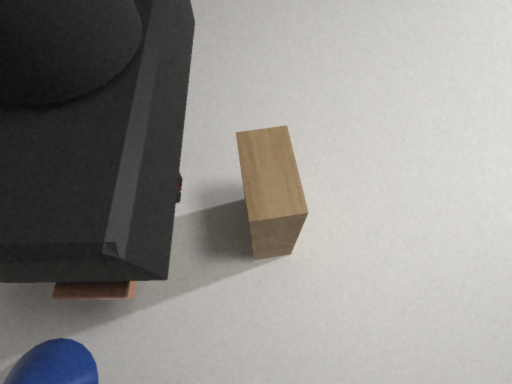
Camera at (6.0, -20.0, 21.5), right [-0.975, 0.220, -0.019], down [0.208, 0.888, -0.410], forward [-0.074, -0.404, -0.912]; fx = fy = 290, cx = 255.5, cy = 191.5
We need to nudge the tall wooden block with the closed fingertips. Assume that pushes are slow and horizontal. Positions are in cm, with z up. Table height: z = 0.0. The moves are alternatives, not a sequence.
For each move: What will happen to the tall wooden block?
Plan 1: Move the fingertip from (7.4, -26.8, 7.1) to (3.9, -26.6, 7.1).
It starts to tip over.
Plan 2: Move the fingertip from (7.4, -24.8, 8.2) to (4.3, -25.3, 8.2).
It starts to tip over.
